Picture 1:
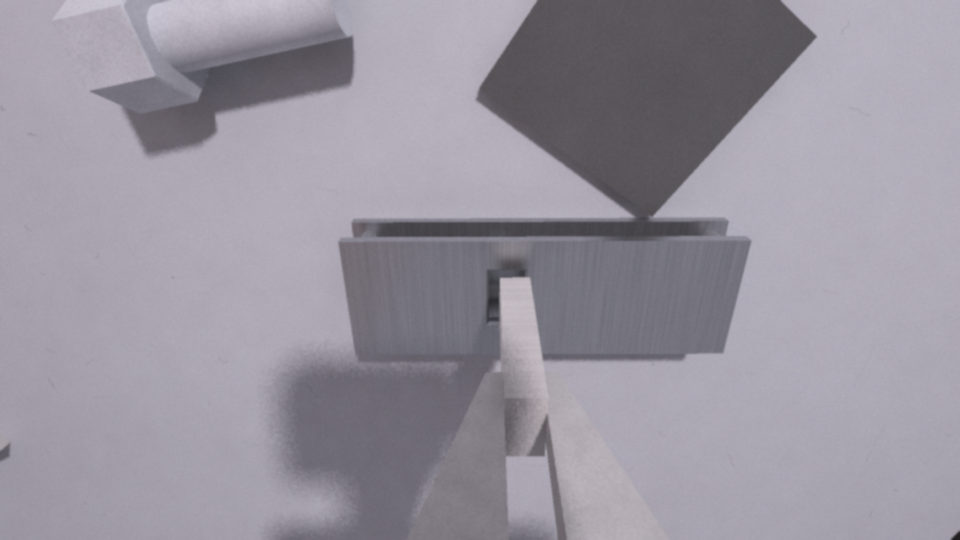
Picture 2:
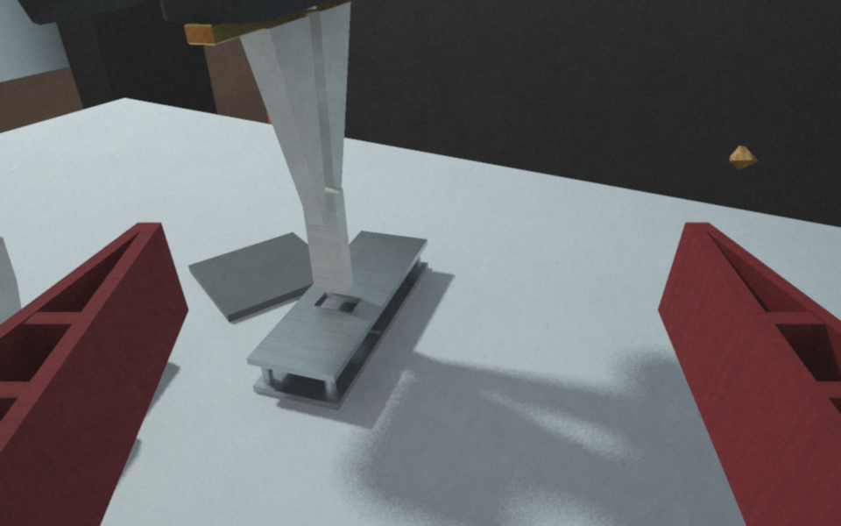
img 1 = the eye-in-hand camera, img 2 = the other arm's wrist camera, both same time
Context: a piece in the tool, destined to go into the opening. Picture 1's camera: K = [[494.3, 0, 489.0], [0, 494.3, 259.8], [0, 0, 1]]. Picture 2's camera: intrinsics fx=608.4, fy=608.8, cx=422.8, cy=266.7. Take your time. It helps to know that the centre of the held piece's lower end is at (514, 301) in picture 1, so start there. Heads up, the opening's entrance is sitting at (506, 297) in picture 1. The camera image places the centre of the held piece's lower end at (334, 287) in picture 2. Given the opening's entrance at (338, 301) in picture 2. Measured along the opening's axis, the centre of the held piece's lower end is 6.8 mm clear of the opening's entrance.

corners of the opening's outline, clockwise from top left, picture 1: (488, 271), (525, 271), (523, 322), (489, 322)
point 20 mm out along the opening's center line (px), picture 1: (508, 332)
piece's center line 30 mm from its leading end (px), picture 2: (327, 234)
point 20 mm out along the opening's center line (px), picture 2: (334, 267)
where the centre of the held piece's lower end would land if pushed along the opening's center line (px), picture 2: (335, 298)
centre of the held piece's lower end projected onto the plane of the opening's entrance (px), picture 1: (513, 290)
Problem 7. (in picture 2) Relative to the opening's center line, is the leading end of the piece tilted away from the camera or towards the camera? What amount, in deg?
0°
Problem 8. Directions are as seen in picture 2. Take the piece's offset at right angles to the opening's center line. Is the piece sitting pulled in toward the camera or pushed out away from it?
Pushed out away from the camera, 3.2 mm.
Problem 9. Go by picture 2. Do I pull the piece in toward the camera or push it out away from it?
Pull it in toward the camera, 3.2 mm.
